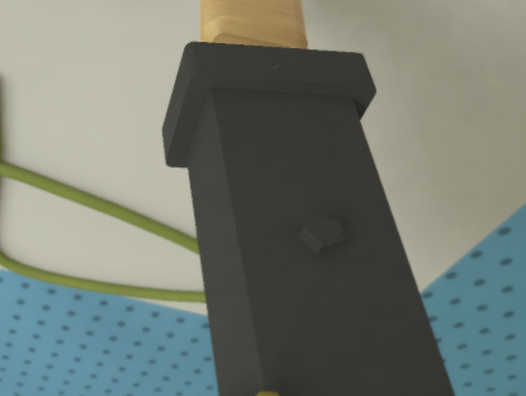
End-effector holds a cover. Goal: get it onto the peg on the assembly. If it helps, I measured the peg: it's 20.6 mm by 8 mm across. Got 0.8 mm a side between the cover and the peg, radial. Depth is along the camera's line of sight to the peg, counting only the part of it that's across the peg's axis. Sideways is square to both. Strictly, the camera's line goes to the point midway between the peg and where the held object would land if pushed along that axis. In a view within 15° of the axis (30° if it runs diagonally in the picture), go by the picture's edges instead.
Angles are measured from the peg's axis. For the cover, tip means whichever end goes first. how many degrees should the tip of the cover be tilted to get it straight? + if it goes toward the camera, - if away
-3°
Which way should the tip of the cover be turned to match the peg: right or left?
Right
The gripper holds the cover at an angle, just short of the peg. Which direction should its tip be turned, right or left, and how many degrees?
Right, 5 degrees
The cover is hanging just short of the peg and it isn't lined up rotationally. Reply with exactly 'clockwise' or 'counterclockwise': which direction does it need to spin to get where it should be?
clockwise
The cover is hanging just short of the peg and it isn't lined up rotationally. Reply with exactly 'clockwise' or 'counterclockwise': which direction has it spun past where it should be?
counterclockwise
